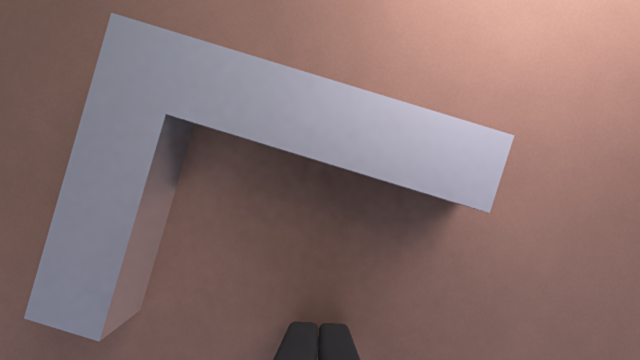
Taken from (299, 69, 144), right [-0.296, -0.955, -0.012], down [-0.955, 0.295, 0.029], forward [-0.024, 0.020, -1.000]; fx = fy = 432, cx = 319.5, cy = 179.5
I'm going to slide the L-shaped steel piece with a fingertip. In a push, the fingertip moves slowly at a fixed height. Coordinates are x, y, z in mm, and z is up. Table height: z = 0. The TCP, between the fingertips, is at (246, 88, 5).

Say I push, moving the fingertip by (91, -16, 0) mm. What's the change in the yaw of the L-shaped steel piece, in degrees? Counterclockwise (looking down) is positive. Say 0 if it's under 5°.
28
